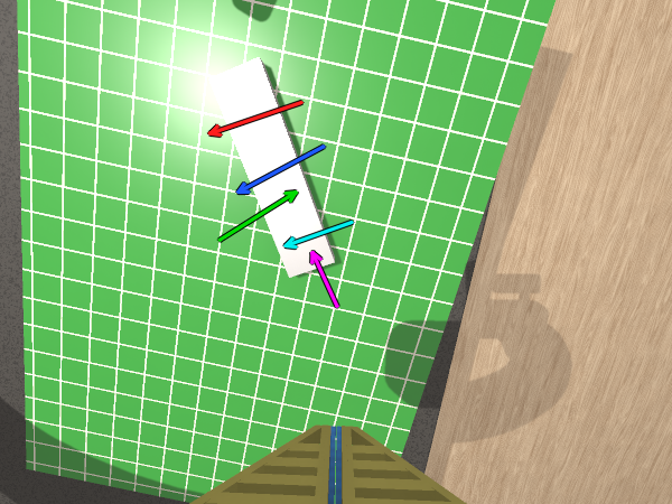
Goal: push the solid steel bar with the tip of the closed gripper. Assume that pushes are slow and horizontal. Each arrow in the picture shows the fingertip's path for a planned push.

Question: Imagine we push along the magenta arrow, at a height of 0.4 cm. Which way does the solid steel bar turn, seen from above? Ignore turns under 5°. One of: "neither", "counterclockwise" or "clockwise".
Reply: neither
